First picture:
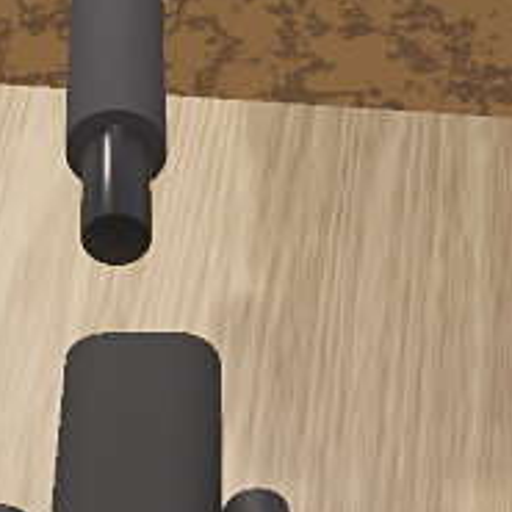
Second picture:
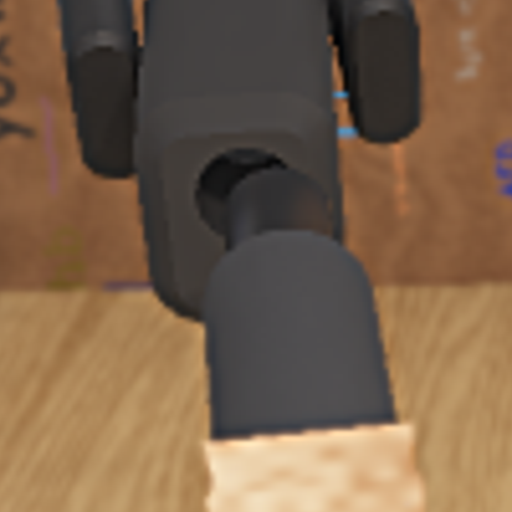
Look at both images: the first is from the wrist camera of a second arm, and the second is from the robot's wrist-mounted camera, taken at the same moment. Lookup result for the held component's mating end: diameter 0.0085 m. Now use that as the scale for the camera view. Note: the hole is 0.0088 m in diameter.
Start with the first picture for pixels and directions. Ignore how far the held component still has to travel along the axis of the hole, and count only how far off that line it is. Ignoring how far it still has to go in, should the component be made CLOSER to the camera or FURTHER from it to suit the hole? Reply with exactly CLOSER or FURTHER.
FURTHER

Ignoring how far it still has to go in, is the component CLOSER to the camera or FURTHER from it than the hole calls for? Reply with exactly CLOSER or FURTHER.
CLOSER

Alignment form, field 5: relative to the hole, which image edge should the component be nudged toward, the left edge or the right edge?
Right edge

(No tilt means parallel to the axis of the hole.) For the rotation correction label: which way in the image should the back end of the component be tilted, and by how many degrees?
Right, 2°
